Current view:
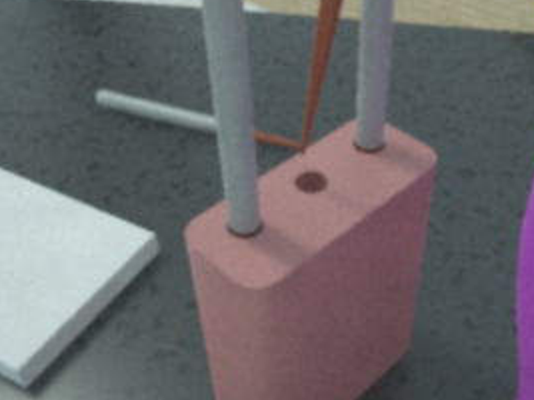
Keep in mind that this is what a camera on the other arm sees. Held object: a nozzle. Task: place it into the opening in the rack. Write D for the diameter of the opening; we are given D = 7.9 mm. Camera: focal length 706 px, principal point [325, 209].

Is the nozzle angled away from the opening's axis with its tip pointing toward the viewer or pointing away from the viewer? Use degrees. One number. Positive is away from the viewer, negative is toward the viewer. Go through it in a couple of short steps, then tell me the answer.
Tip at [302, 154]
30 mm back along its center line: [324, 39]
If it were straight, that would be at [299, 33]
The difference has a component of 4.3 px toward the viewer
At about 2.62 px/mm, that's 4.3 / 2.62 = 1.6 mm
Its rear end leans asin(1.6 / 30) = 3° that way, so its tip points away from the viewer
Final answer: 3
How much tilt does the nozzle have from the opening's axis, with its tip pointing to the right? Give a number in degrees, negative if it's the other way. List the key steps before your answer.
Tip at [302, 154]
30 mm back along its center line: [324, 39]
If it were straight, that would be at [299, 33]
The difference has a component of 24.0 px to the right
At about 5.17 px/mm, that's 24.0 / 5.17 = 4.6 mm
Its rear end leans asin(4.6 / 30) = 9° that way, so its tip points to the left
Final answer: -9
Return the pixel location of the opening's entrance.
[311, 182]
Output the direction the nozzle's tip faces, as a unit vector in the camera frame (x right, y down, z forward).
[-0.16, 0.68, 0.71]
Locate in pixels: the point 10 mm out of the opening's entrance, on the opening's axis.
[310, 147]
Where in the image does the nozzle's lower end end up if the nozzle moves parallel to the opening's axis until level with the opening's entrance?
[303, 180]
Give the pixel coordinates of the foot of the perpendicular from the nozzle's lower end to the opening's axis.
[311, 155]
